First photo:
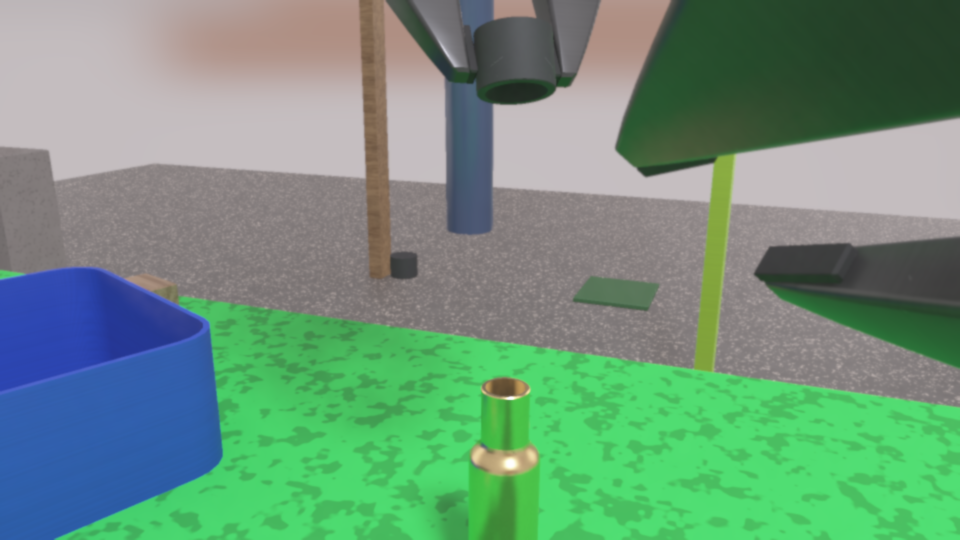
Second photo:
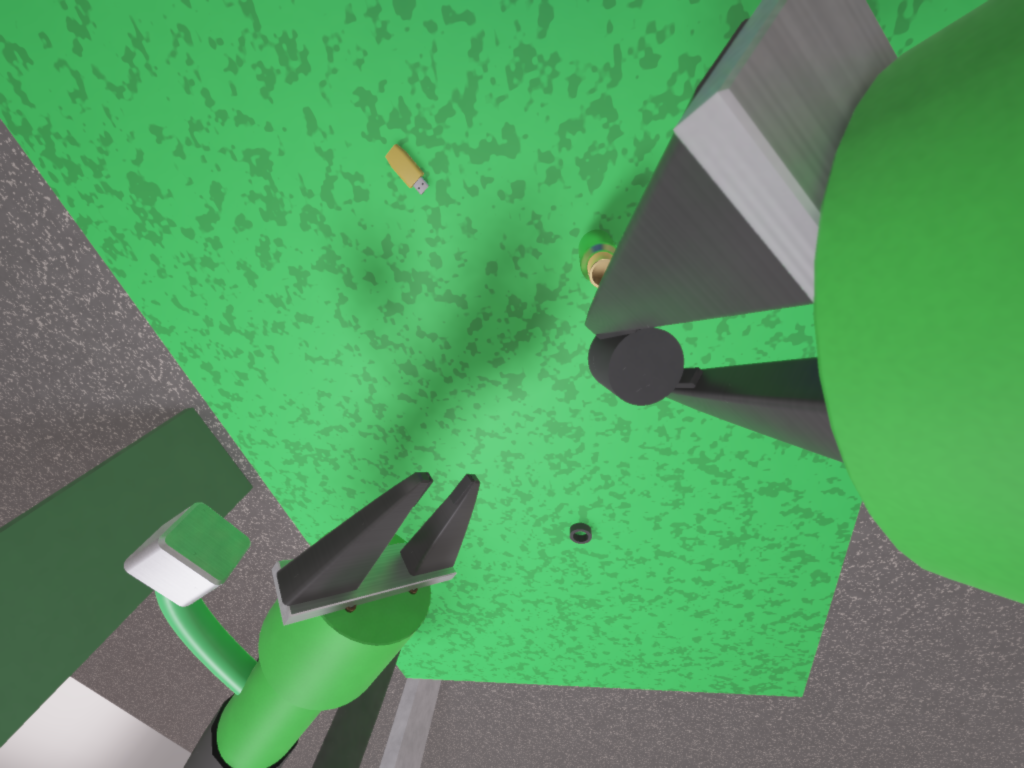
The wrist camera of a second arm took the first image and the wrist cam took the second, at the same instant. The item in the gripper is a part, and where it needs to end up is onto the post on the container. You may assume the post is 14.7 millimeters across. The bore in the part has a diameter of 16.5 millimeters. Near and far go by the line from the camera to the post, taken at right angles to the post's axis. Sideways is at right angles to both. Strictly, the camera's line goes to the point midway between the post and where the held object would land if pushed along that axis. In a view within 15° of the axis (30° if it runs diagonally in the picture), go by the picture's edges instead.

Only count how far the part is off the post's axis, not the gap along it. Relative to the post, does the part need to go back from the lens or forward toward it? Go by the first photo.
Back from the lens, 2.9 mm.
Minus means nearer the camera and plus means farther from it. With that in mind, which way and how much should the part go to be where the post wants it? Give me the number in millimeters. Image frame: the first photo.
+2.9 mm
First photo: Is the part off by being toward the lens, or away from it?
Toward the lens, 2.9 mm.
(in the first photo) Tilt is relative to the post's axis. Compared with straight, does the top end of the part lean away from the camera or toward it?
away
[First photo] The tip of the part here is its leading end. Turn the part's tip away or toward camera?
away
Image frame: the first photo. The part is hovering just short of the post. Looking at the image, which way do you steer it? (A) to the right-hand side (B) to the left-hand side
B
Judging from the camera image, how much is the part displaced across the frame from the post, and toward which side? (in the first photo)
1.5 mm toward the right
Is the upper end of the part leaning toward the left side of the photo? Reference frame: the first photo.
Yes
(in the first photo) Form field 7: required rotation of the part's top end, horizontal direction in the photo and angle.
Right, 4.4°
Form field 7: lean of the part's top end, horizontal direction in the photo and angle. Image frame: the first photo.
Left, 4.4°
